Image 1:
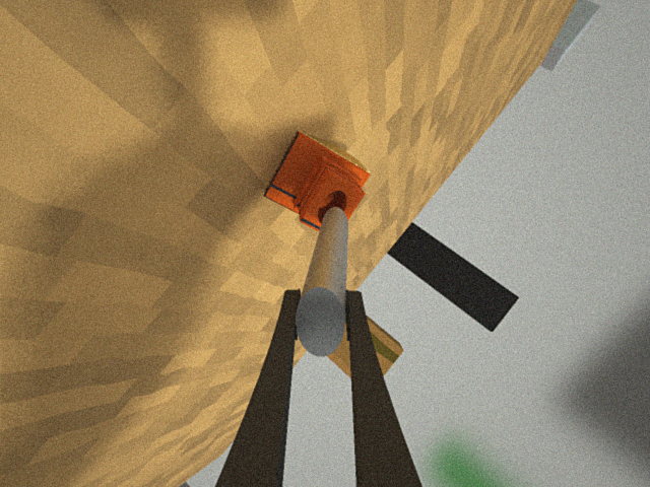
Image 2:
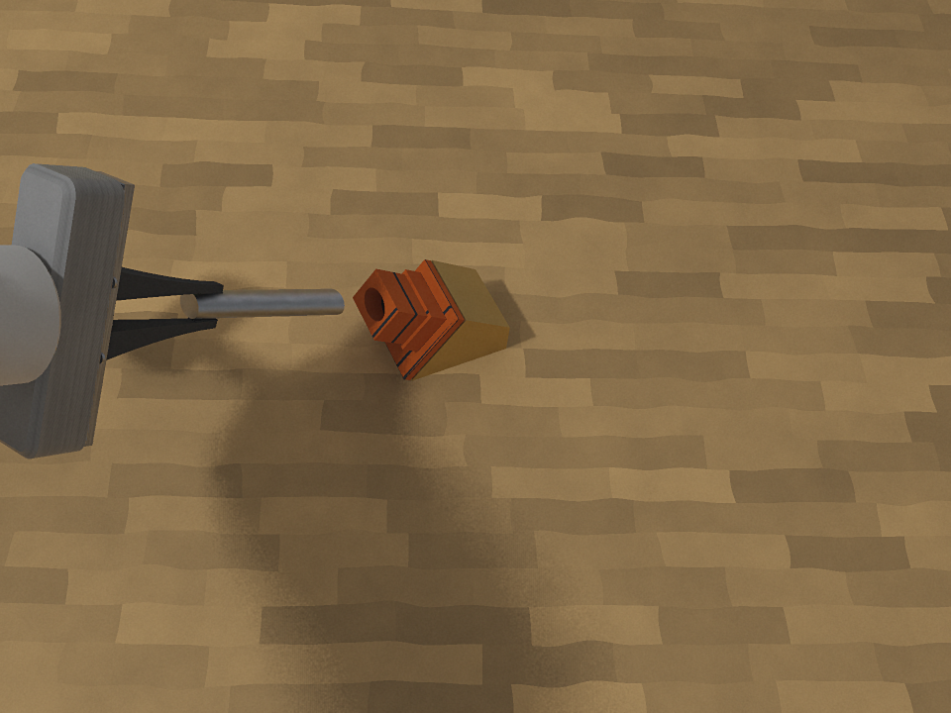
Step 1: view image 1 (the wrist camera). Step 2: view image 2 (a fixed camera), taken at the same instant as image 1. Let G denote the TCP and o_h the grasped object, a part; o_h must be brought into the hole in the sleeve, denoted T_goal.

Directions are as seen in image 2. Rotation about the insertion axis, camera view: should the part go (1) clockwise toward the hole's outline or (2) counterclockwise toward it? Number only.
1
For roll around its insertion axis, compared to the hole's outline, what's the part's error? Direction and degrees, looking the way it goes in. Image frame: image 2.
Counterclockwise 30.5°
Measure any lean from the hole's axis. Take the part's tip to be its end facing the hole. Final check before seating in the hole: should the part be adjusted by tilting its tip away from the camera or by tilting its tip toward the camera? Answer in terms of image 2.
It should be adjusted by tilting its tip 7.3° away from the camera.
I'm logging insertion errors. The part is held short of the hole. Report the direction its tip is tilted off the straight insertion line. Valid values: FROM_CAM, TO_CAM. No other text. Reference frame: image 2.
TO_CAM
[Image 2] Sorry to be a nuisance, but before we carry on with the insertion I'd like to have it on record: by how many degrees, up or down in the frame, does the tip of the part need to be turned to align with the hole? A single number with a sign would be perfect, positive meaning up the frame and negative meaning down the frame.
-8.9°
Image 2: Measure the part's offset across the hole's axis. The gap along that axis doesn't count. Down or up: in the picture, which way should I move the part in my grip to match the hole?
up
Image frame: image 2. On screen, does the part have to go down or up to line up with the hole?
Up
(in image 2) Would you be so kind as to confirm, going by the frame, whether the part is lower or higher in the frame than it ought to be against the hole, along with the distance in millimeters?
Lower, 2 mm
